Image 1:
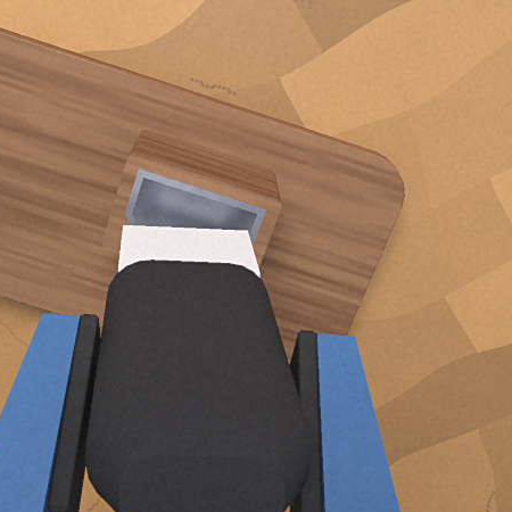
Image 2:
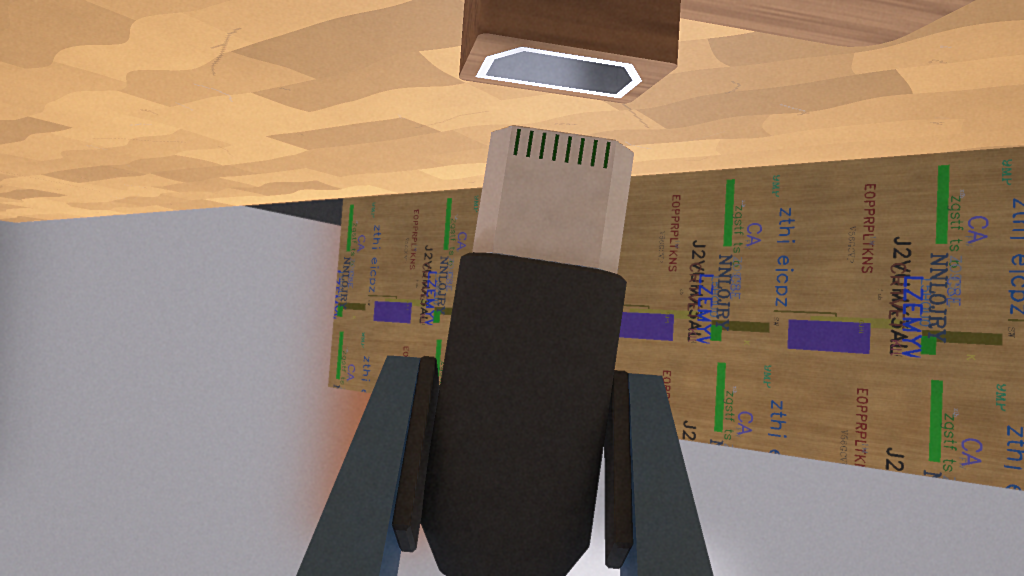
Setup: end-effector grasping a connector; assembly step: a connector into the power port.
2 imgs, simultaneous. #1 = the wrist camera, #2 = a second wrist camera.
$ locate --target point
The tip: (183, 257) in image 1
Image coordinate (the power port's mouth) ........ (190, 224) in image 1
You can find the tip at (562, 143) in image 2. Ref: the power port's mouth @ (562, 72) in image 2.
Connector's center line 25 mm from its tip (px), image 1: (189, 331)
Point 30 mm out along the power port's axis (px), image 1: (180, 295)
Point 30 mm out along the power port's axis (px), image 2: (549, 286)
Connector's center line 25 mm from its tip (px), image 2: (535, 324)
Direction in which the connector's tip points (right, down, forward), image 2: [0.15, -0.99, 0.08]
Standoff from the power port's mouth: 11 mm
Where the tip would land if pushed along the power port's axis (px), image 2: (567, 67)
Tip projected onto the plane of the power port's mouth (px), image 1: (187, 235)
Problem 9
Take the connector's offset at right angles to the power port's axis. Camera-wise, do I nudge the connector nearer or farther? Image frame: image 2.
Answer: farther
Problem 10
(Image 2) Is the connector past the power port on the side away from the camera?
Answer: No
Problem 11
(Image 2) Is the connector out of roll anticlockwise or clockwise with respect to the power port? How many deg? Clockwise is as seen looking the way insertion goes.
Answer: 14.3 degrees anticlockwise
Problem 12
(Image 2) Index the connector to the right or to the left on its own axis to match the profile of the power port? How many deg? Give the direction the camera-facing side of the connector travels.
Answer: 14.3 degrees right
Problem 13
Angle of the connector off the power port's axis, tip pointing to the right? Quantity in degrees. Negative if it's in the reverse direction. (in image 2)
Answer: 4.8
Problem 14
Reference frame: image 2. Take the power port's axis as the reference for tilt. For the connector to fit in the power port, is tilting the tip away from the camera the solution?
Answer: No
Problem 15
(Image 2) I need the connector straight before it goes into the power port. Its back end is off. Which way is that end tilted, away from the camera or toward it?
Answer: Toward the camera.
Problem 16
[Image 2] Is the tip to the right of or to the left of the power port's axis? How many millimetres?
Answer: 1 mm right
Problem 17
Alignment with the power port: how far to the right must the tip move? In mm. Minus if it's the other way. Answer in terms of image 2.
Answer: -1
